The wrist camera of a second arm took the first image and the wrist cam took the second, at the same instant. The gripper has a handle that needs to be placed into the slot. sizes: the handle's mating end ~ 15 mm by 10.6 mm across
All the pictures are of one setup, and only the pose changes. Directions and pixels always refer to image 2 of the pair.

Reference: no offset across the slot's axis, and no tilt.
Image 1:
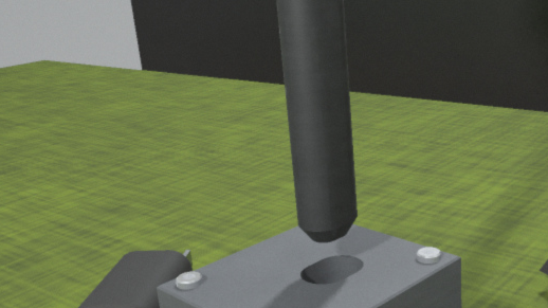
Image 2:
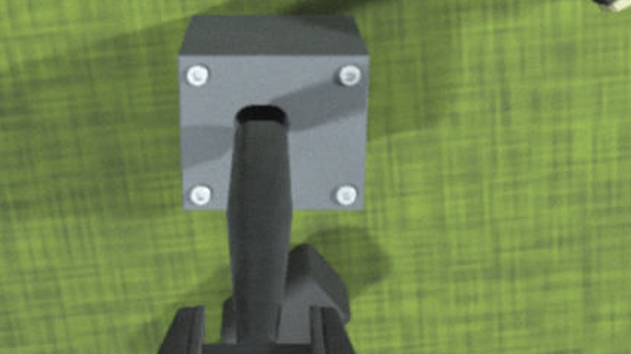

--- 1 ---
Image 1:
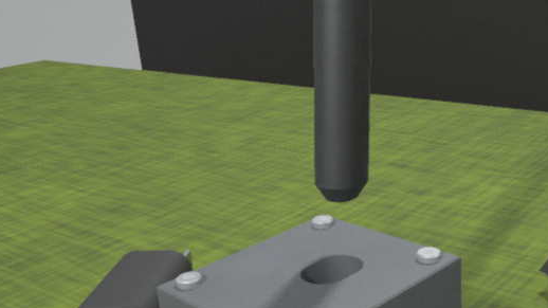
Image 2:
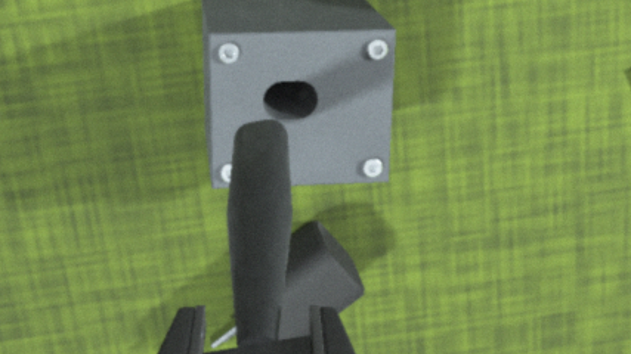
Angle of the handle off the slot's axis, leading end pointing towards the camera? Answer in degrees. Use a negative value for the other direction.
-2
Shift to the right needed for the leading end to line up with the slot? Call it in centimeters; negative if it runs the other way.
1.11
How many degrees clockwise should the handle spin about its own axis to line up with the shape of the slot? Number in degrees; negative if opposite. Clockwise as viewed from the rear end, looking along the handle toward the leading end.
11
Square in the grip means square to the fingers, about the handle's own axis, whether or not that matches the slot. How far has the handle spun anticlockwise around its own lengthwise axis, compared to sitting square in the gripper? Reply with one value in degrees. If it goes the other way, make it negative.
11

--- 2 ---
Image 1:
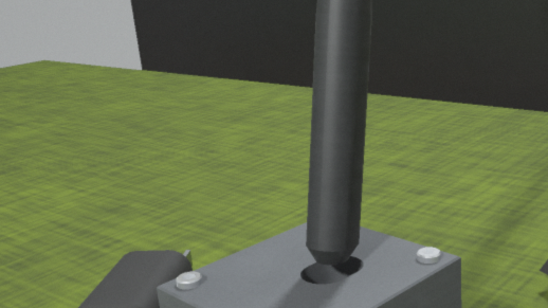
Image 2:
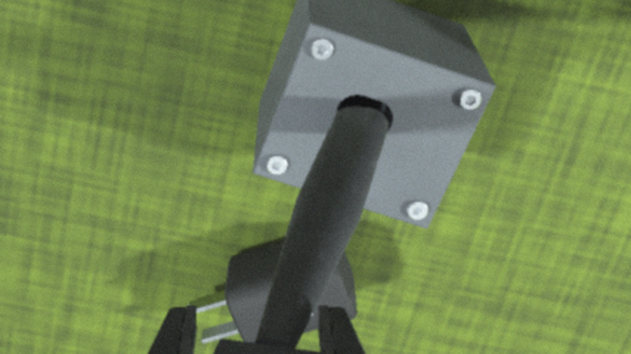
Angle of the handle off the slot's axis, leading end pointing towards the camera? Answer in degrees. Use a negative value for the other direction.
-4
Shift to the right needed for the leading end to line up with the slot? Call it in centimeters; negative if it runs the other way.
0.06
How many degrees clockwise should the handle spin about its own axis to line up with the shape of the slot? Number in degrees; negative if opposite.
19
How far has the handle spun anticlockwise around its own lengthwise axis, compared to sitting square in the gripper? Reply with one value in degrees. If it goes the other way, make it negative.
0

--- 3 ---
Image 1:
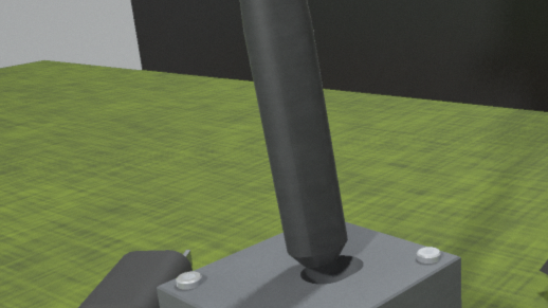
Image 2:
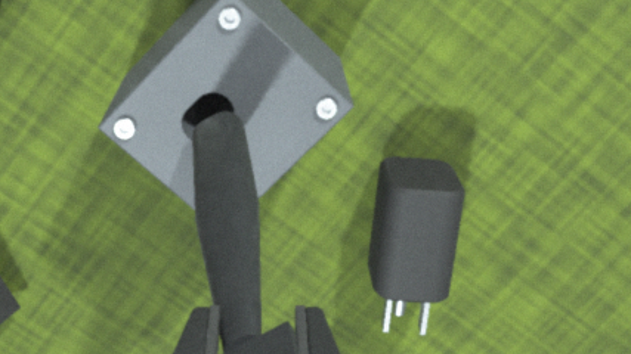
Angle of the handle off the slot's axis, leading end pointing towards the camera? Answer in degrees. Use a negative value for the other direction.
0
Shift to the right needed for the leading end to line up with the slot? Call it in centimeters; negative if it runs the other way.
-0.32
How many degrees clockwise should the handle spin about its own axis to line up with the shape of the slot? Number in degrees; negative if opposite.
-18
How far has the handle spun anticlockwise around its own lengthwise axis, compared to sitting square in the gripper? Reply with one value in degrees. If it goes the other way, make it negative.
28

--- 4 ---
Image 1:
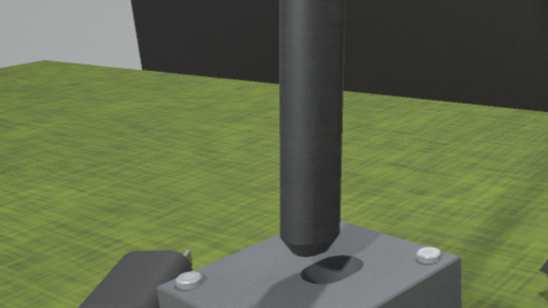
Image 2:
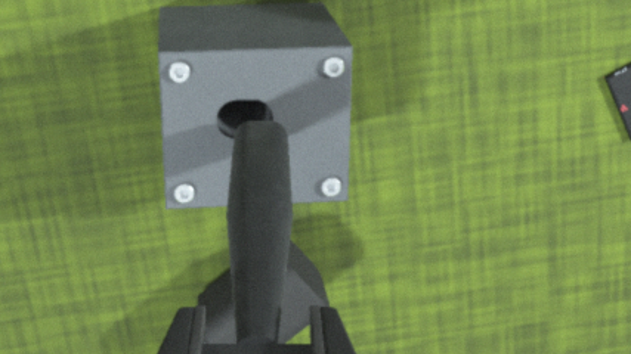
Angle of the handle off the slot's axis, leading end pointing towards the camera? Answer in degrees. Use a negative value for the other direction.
-3
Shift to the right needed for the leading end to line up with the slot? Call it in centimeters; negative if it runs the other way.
-0.35
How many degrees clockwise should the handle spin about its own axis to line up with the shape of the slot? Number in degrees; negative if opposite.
0
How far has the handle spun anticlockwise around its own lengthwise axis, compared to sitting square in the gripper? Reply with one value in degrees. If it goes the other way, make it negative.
0

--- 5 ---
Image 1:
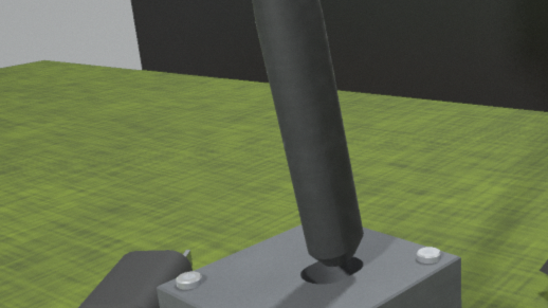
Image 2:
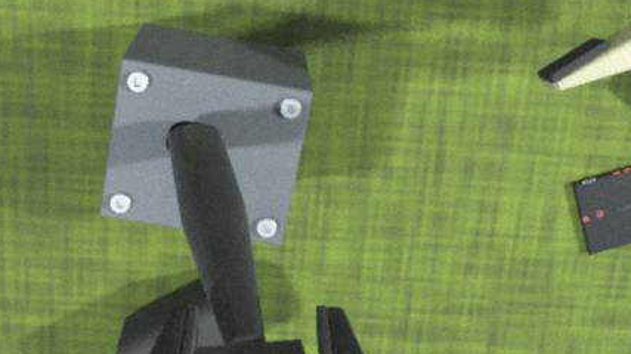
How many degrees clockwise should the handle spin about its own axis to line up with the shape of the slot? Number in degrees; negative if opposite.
10
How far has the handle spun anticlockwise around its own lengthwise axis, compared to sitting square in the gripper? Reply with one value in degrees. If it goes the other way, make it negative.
0
